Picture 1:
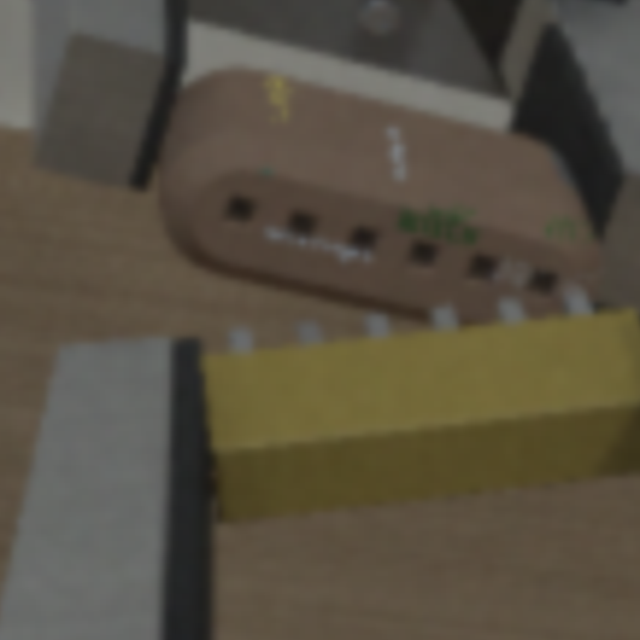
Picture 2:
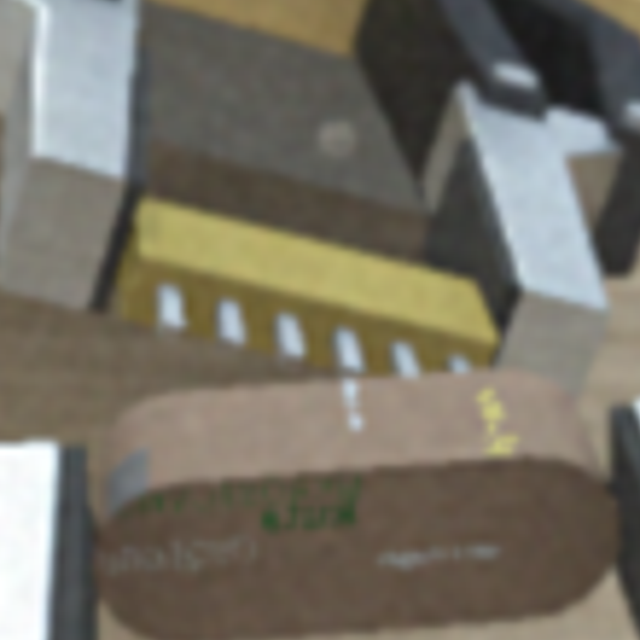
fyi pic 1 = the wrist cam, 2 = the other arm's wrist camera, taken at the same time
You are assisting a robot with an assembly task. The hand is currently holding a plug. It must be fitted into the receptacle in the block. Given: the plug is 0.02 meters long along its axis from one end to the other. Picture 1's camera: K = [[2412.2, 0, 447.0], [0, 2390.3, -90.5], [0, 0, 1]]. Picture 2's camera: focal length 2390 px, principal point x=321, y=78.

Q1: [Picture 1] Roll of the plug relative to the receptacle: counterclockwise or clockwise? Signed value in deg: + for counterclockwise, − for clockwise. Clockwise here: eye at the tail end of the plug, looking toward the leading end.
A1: 20

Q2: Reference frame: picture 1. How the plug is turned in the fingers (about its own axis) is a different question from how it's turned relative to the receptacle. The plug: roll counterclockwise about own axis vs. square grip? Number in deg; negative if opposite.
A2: 0

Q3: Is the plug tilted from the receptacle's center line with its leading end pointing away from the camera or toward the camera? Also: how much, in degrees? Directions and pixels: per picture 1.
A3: Toward, 1°
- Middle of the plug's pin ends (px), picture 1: x=408, y=320
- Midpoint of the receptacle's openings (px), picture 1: x=393, y=249
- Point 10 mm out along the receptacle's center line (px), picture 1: x=405, y=306
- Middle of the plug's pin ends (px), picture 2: x=321, y=369
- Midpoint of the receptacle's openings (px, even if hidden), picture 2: x=333, y=440
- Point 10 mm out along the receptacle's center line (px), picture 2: x=324, y=382
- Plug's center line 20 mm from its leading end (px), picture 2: x=296, y=270
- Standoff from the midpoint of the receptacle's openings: 12 mm
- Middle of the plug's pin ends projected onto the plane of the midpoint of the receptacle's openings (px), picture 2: x=333, y=440
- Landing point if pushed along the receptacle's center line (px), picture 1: x=393, y=249
